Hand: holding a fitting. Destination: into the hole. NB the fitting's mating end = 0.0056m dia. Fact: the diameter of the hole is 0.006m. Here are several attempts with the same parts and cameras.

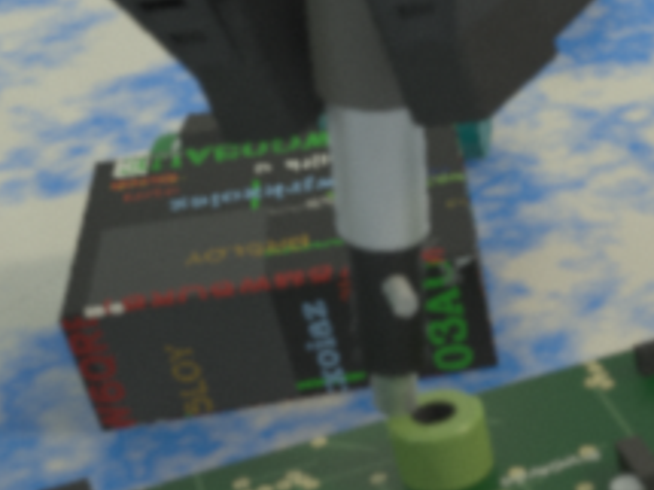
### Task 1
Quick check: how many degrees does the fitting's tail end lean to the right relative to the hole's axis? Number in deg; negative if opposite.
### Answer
9

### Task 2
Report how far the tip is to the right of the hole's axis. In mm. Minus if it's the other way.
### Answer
-4.3
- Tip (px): (396, 404)
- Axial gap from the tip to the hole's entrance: 1.0 mm

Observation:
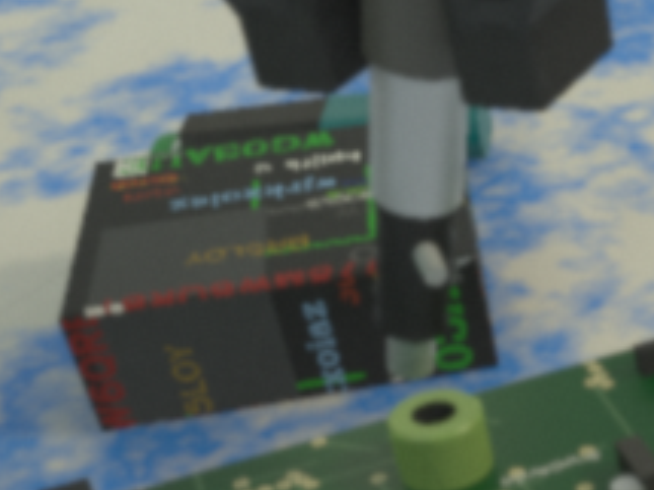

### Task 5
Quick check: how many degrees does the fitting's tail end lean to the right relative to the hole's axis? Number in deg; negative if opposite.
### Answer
12

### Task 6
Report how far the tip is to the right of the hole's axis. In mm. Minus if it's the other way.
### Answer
-1.4
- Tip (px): (410, 366)
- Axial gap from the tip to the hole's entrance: 7.1 mm

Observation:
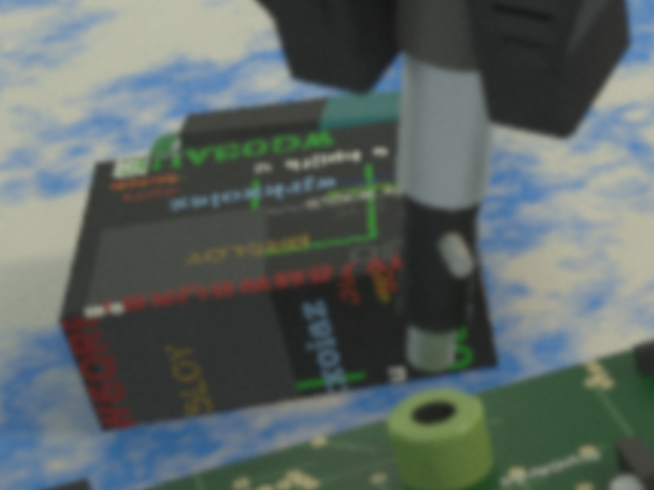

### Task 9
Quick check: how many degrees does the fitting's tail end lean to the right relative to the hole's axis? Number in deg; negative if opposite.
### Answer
14

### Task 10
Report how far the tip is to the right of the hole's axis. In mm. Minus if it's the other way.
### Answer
1.2
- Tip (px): (430, 357)
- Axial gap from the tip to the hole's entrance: 6.8 mm

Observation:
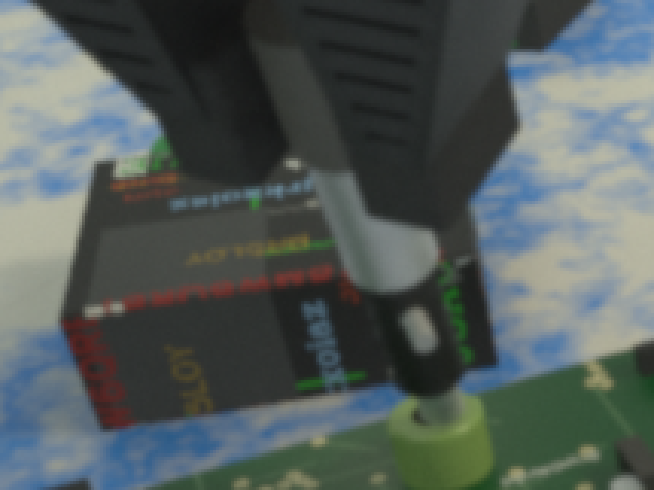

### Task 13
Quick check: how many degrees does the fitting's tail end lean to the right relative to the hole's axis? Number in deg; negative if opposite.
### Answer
-4

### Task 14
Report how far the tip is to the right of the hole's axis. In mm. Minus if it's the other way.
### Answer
1.2
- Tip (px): (443, 410)
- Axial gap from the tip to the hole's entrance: 1.8 mm

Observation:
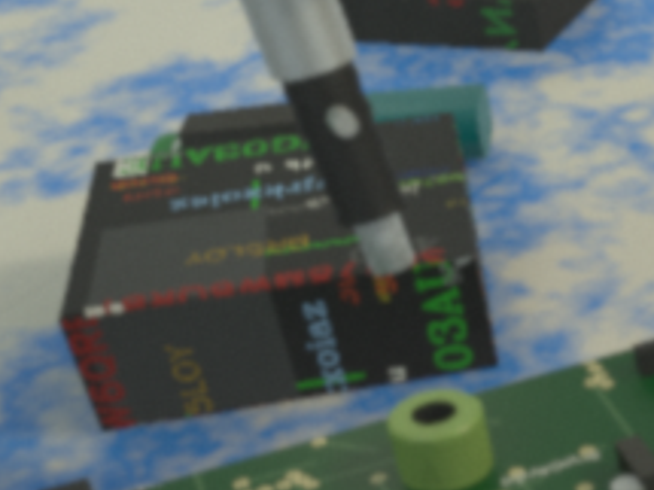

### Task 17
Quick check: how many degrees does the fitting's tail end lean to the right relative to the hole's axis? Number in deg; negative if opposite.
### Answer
-7

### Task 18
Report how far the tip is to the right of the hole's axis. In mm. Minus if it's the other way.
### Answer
-0.4
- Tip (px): (393, 265)
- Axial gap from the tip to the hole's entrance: 16.2 mm

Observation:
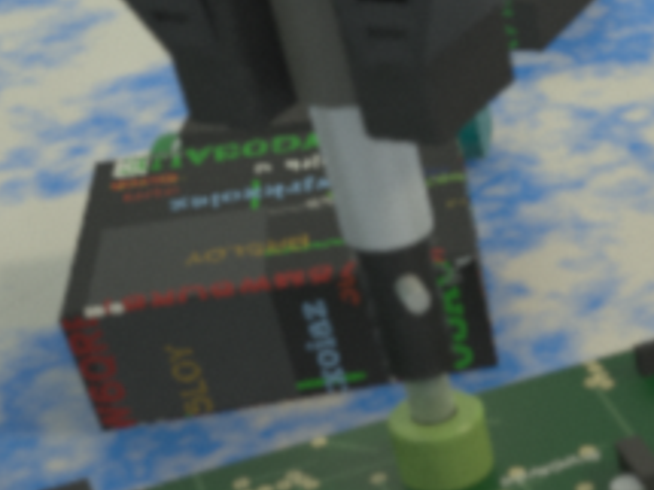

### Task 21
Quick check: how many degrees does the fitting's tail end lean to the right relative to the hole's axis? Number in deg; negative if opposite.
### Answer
0

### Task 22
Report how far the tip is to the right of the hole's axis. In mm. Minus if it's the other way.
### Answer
0.0
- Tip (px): (433, 411)
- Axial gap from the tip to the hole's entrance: 0.2 mm

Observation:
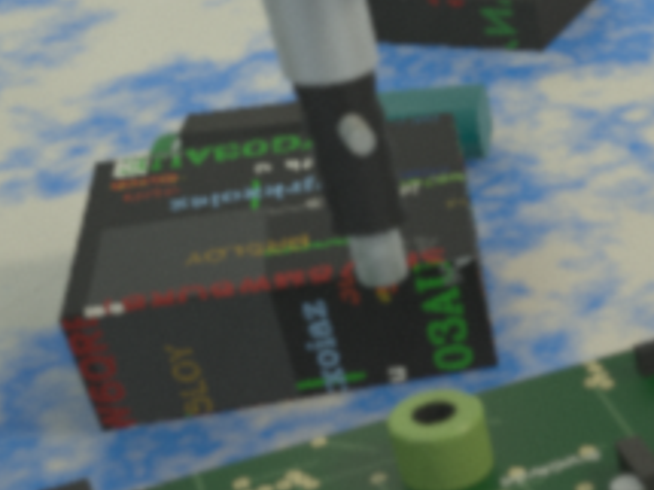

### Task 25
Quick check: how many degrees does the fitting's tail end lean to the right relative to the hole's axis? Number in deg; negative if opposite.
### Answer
0

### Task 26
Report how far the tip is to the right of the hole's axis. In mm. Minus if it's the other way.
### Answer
-1.8
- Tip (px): (383, 275)
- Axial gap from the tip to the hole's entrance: 21.0 mm

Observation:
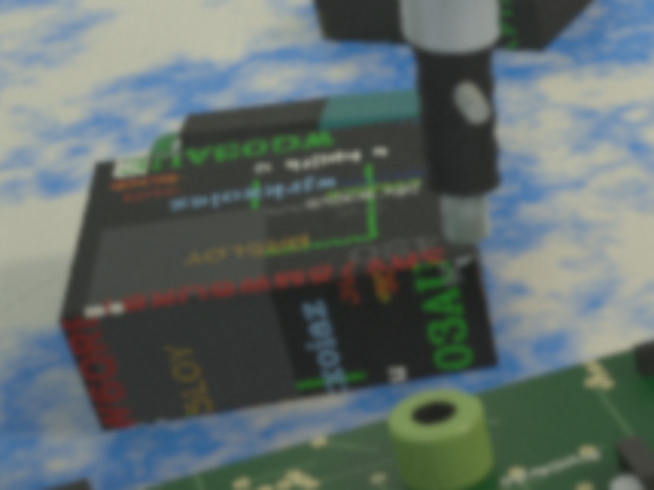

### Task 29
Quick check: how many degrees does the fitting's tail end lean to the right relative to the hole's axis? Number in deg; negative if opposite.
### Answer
7

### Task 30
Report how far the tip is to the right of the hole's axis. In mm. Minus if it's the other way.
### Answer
9.0
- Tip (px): (467, 233)
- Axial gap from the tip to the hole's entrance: 21.0 mm
